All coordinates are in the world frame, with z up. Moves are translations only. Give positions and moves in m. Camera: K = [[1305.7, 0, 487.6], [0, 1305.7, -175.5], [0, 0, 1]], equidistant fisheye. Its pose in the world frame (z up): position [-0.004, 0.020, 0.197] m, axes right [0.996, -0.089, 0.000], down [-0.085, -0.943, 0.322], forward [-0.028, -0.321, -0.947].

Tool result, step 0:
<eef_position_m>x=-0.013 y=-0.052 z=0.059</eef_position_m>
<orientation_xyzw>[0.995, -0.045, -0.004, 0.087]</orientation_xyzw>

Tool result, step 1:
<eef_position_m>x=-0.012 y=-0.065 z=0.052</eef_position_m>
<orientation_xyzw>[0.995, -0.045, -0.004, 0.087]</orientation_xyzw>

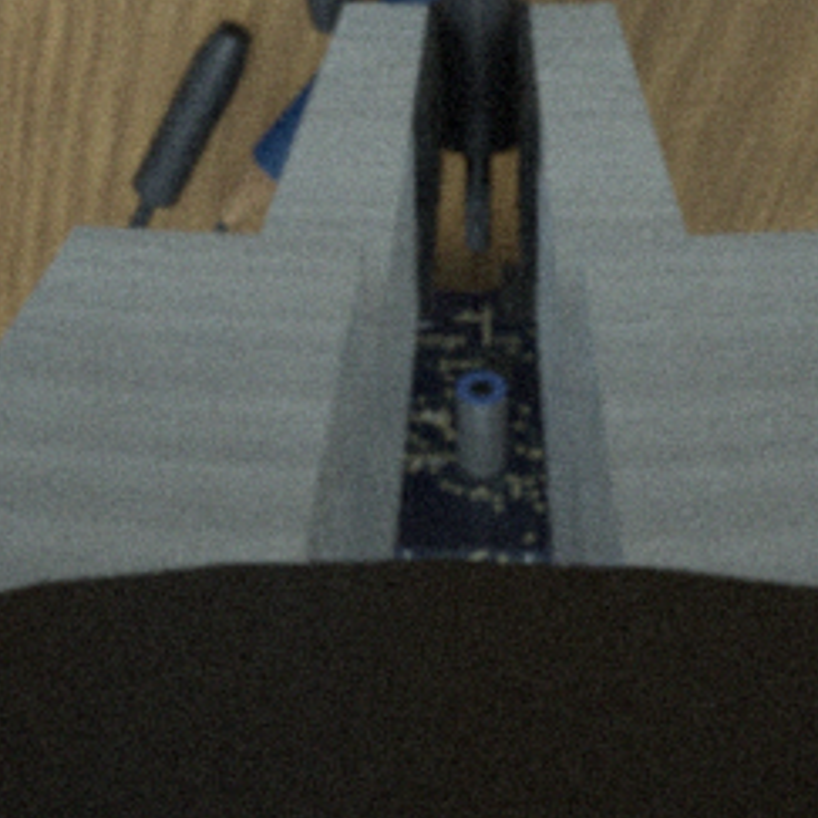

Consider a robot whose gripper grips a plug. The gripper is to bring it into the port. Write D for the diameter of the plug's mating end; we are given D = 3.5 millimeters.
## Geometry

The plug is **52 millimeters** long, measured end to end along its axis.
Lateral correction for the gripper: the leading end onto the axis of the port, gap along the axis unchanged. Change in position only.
x=0.000 y=0.000 z=-0.005
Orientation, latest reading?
[0.995, -0.045, -0.004, 0.087]
